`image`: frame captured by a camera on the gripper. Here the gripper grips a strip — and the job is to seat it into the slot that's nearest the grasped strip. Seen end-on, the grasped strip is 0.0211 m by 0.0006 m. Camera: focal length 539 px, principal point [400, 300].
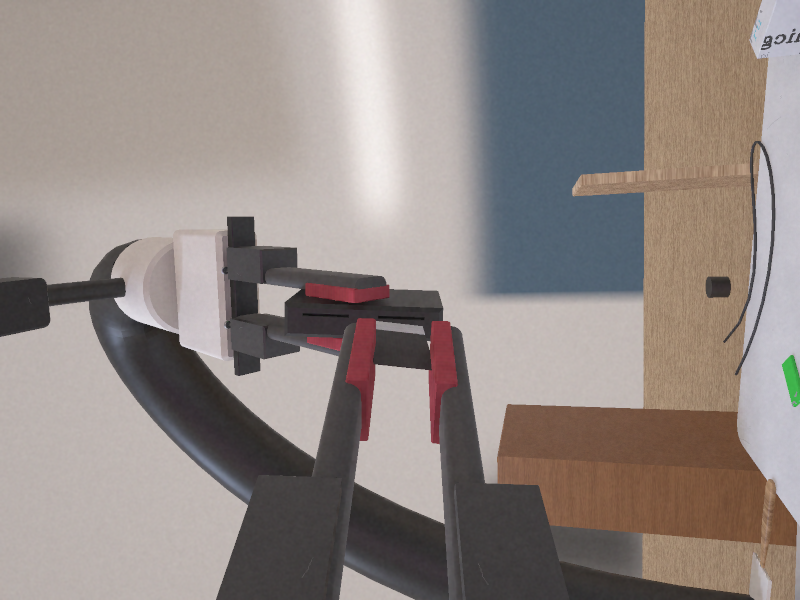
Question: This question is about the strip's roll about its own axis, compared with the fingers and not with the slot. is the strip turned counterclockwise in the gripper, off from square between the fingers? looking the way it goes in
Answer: no

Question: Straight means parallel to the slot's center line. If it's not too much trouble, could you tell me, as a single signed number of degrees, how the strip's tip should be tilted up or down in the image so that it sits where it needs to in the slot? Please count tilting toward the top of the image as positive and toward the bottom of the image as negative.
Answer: -6°

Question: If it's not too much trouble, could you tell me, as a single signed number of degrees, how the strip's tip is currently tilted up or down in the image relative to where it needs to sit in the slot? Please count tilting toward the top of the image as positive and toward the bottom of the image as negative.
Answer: +6°

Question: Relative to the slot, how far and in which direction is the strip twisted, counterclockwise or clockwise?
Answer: It's twisted 6° clockwise.

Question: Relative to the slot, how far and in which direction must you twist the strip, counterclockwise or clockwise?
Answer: Twist it 6° counterclockwise.

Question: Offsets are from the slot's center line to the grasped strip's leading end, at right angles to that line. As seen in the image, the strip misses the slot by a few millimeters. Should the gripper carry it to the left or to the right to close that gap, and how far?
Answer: To the right, 1 mm

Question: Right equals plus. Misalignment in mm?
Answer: -1 mm

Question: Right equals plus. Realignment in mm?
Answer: 1 mm

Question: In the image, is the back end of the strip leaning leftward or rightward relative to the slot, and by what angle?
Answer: Rightward, 5°

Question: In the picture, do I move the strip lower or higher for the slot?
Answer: Move it lower in the picture.
